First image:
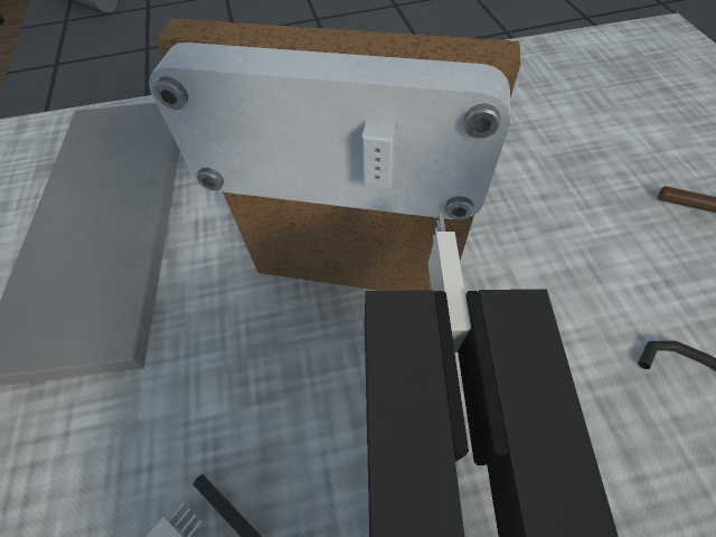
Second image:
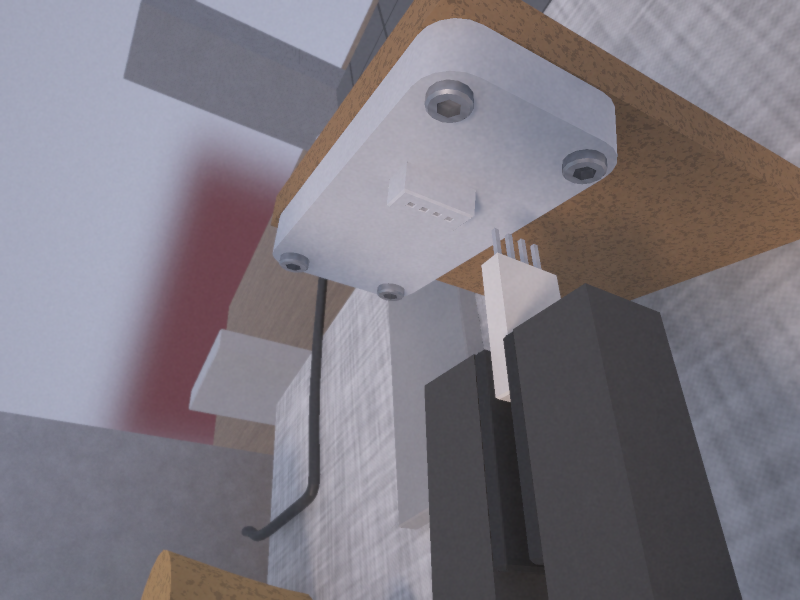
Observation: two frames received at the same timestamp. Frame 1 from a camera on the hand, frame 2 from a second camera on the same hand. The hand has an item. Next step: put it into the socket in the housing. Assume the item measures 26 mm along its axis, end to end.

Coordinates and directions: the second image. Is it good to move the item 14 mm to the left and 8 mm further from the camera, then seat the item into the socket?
Not yet. Swing the item's rear end 7 deg to the left and 9 deg further from the camera, pivoting on its leading end. Twist it 2 deg anticlockwise, as seen from its rear end. Then make that move, and guide it straight in.
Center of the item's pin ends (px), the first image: [437, 225]
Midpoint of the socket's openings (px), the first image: [376, 164]
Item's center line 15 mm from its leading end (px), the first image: [446, 286]
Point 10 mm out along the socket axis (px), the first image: [368, 199]
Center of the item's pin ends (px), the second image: [514, 238]
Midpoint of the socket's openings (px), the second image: [430, 212]
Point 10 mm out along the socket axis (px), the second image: [425, 264]
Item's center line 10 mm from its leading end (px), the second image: [523, 294]
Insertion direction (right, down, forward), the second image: [0.10, -0.92, 0.38]
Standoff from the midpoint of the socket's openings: 9 mm
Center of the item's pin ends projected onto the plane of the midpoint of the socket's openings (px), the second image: [516, 188]
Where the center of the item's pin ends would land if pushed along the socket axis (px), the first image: [440, 194]
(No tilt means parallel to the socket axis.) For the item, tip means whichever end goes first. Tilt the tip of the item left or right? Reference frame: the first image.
Right
